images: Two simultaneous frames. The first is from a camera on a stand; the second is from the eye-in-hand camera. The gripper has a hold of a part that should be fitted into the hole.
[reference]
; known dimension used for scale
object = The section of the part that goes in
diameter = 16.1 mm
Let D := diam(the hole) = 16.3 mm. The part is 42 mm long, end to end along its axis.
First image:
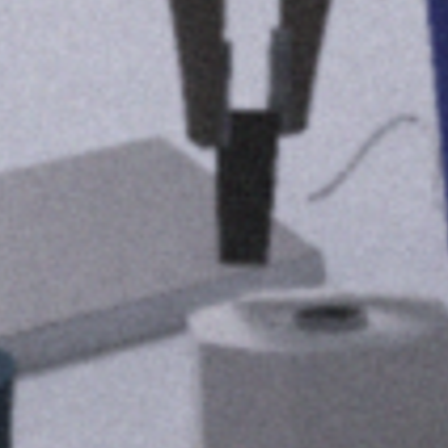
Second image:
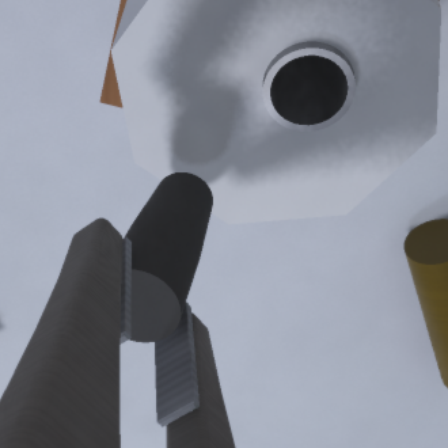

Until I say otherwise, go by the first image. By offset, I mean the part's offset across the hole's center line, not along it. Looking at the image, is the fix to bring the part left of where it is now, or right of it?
The fix is to bring it right.
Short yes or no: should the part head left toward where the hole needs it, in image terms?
No
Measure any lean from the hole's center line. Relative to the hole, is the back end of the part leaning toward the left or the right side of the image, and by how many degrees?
Toward the right side, 4.3 degrees
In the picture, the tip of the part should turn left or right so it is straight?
right
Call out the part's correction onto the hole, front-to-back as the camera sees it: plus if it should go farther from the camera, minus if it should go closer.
-26.1 mm
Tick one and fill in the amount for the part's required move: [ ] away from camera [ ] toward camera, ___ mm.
Toward camera, 26.1 mm
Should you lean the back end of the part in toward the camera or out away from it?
toward
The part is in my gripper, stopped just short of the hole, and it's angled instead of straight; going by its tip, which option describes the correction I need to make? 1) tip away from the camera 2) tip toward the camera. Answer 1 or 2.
1
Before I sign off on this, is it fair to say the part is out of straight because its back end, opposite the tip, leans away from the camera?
Yes
